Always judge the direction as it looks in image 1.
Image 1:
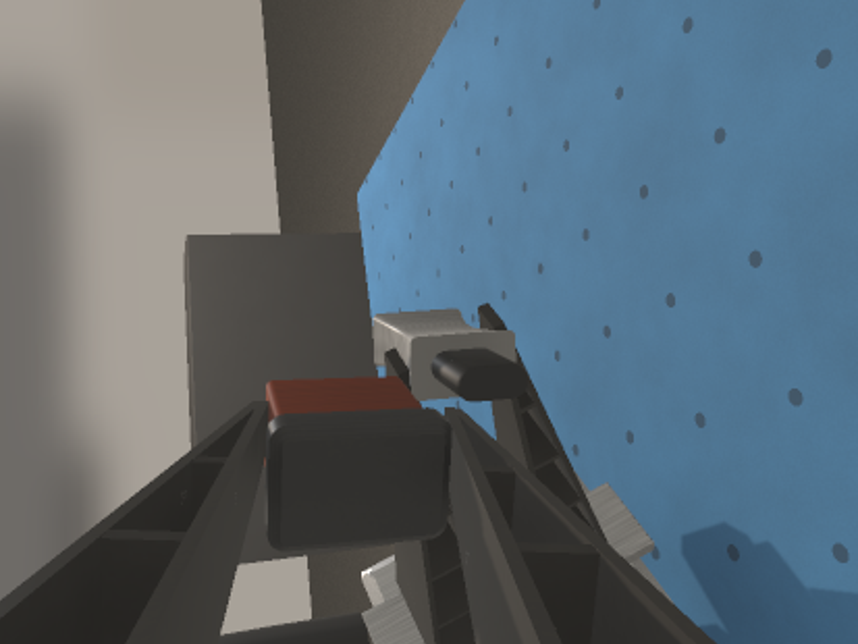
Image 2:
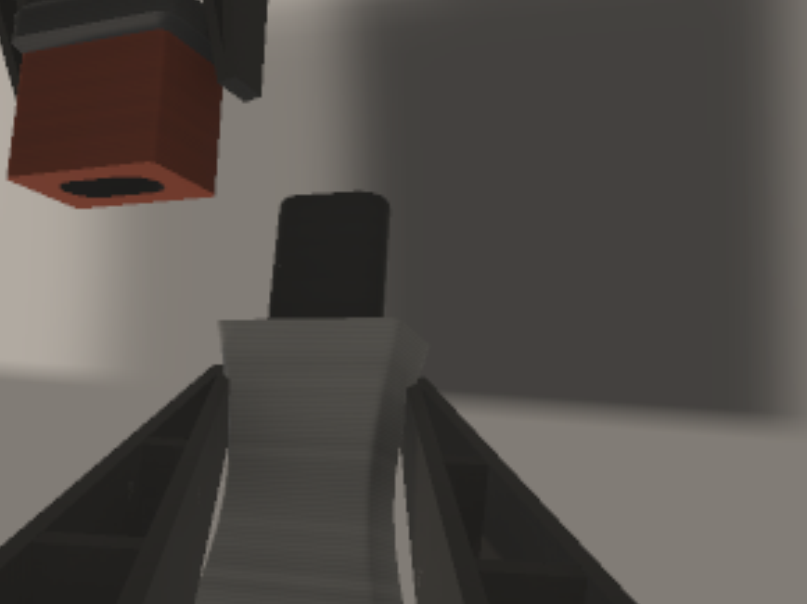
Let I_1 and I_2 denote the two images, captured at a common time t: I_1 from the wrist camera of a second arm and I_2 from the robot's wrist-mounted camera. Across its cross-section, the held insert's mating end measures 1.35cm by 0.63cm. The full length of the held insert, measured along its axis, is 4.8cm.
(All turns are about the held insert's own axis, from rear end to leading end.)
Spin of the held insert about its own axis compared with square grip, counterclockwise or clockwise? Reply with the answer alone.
clockwise
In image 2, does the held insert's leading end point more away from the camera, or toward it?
away
